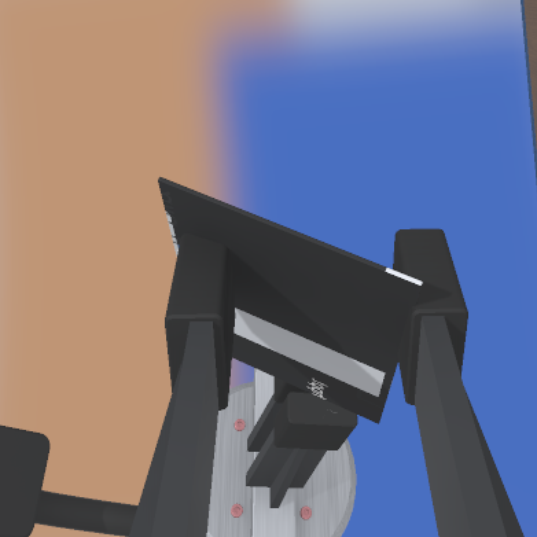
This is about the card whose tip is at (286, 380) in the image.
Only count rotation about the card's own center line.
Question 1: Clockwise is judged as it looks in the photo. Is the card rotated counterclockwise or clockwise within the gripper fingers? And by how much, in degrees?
25 degrees clockwise
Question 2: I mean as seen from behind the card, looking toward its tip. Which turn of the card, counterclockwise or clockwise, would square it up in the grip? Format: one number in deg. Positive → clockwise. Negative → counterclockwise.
-25
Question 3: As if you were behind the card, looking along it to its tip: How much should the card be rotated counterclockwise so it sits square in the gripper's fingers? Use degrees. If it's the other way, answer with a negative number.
25
